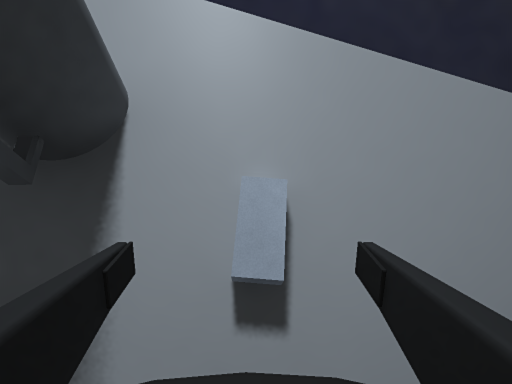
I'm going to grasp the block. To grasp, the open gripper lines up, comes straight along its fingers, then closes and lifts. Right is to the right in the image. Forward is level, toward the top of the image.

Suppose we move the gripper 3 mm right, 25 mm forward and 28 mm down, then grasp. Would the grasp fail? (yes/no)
no
